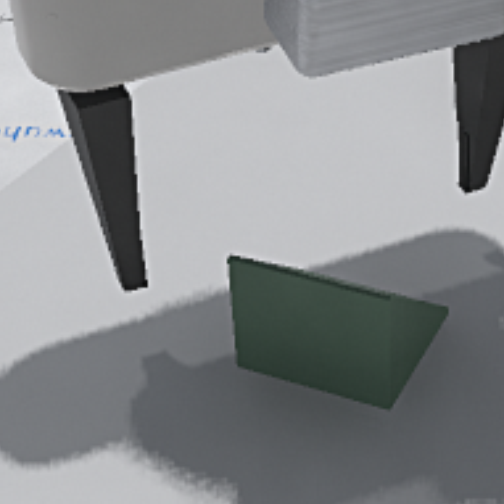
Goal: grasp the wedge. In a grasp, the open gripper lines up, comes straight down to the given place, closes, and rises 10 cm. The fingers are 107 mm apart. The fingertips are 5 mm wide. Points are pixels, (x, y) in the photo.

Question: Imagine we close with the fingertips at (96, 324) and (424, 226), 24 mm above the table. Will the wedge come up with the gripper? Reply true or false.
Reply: false
